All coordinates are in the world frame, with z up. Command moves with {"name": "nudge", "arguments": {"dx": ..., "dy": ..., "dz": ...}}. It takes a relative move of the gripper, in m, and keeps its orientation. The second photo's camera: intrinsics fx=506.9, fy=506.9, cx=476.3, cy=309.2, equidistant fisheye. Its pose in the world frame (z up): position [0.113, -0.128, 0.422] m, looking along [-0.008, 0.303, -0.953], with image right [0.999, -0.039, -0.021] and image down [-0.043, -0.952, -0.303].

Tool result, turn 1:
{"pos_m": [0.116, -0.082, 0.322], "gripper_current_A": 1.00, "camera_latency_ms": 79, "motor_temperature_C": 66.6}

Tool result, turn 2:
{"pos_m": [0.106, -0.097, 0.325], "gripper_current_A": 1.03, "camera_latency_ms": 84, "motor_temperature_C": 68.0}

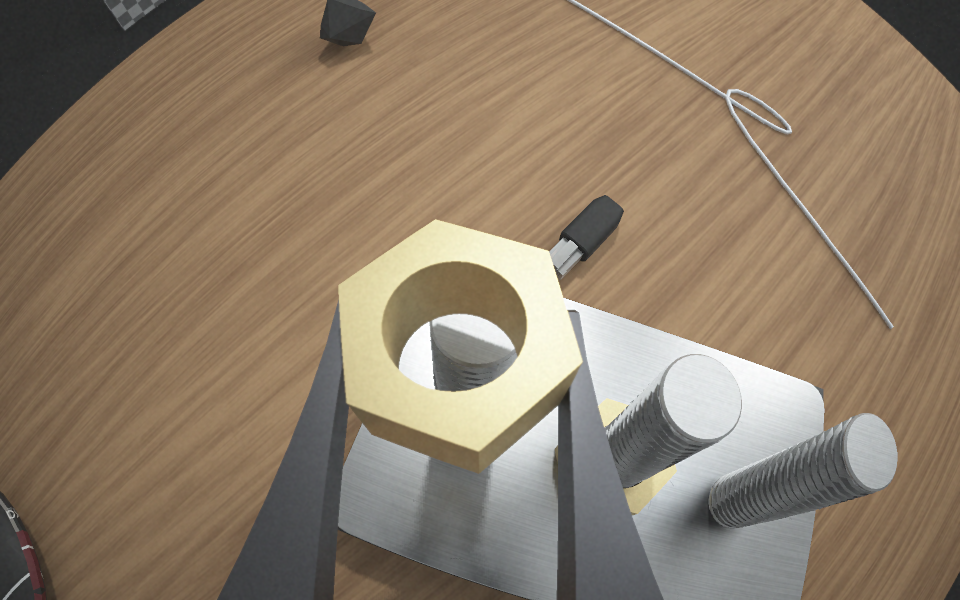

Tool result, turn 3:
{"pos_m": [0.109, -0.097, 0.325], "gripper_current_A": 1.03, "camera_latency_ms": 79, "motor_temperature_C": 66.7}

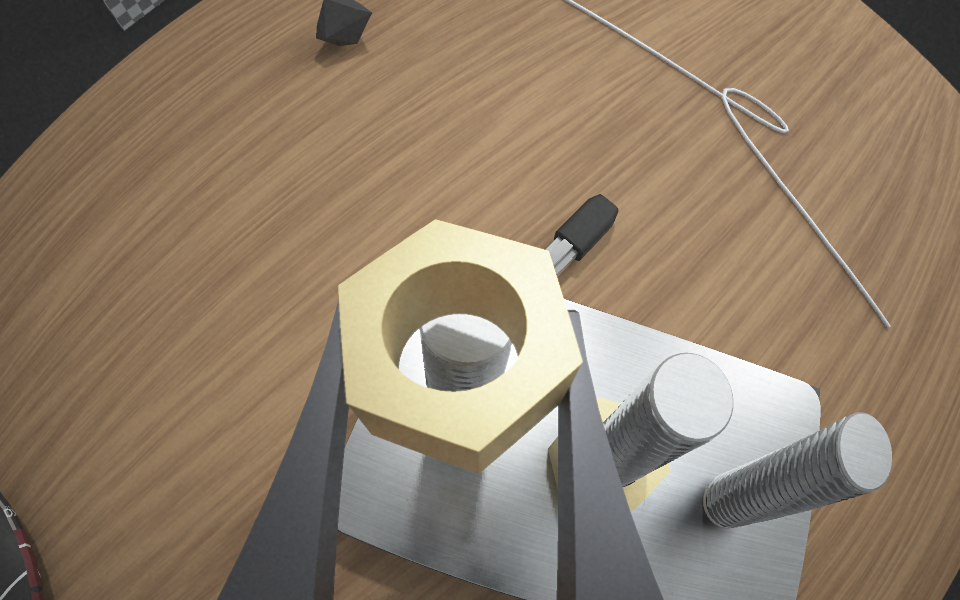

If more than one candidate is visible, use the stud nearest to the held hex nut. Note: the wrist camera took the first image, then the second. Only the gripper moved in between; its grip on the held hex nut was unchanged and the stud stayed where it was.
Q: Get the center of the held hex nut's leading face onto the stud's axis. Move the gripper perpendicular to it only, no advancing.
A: {"name": "nudge", "arguments": {"dx": 0.003, "dy": 0.016, "dz": -0.003}}

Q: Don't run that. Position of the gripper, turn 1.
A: [0.116, -0.082, 0.322]

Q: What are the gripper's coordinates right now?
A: [0.109, -0.097, 0.325]
